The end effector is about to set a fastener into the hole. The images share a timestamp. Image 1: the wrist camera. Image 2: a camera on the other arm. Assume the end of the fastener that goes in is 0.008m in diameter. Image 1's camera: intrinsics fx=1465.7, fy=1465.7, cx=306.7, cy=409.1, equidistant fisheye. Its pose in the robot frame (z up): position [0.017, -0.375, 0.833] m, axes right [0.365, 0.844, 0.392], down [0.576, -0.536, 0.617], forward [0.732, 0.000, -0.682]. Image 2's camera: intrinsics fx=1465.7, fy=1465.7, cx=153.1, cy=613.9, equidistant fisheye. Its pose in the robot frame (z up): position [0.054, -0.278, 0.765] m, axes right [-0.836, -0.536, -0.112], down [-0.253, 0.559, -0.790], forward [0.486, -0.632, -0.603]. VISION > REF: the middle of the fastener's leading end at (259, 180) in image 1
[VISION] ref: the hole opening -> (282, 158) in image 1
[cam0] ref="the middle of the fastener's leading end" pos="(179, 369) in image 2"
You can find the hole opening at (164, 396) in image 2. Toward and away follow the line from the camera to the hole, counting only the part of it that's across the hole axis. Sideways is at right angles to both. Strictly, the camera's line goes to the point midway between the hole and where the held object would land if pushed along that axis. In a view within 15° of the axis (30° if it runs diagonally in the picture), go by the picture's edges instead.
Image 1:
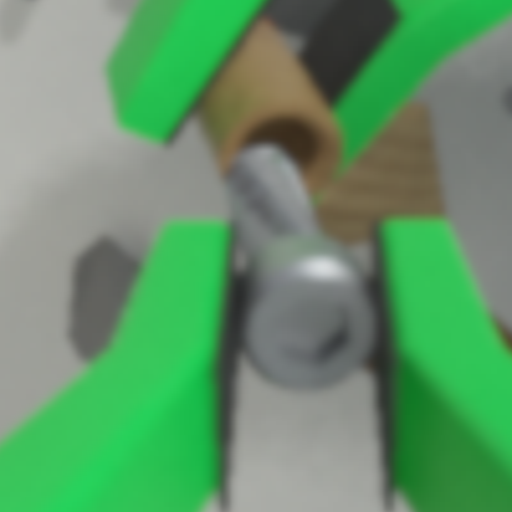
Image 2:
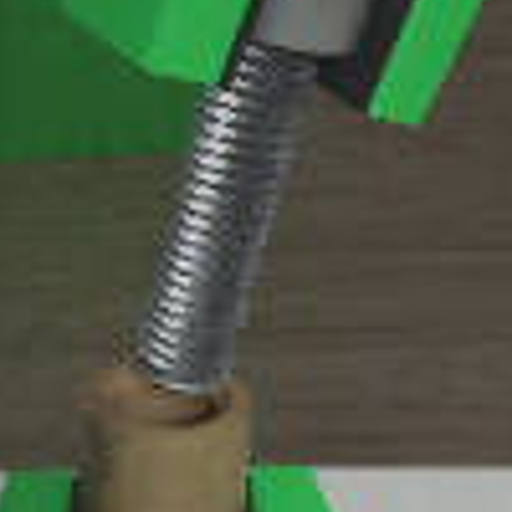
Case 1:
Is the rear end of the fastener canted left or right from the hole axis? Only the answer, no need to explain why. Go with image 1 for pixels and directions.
Left
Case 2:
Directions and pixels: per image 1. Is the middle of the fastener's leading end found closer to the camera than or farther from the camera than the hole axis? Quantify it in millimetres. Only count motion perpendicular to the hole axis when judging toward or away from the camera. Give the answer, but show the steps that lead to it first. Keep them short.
Image 1: tip at (259, 180), hole at (282, 158)
Image 2: tip at (179, 369), hole at (164, 396)
Let g be the gap along the axis, d the offset away from image 1's camera, and s the offset to the right in image 1
s ≈ -3.3 mm
In image 1 it looks 1.0 mm out along the axis: 0.55 g + 0.84 d + 0.02 s = 1.0
In image 2 it looks 2.2 mm out along the axis: 0.89 g + 0.25 d - 0.38 s = 2.2
Solving: g = 0.9 mm, d = 0.7 mm
So: Farther, 0.7 mm
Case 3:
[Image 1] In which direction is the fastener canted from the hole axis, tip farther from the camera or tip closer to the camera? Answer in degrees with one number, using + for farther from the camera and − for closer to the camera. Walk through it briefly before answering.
If it were straight, the fastener would be seen about 34° from end-on
It's seen about 21° from end-on
Its rear end leans 34 - 21 = 13° closer to the camera, so its tip points farther from the camera
So: 13
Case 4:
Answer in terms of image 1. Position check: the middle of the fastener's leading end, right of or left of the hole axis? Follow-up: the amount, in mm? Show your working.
Tip at (259, 180), hole at (282, 158)
Gap along the axis ≈ 0.9 mm
Pushed straight in, it lands at (257, 176)
Its miss has a component of 30.6 px left
Scale that way ≈ 9.26 px/mm
Offset = 30.6 / 9.26 = 3.3 mm
So: Left, 3.3 mm
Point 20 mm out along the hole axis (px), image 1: (336, 257)
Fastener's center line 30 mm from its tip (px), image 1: (299, 295)
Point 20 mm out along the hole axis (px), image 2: (168, 159)
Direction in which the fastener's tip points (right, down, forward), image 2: [-0.22, 0.74, 0.63]
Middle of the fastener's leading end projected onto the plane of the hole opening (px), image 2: (179, 379)
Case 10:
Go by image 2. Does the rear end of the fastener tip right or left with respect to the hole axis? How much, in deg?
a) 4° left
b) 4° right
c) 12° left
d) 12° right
d
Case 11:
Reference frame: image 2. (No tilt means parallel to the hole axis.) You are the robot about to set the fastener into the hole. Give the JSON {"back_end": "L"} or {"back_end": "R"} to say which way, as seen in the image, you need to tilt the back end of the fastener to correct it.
{"back_end": "L"}
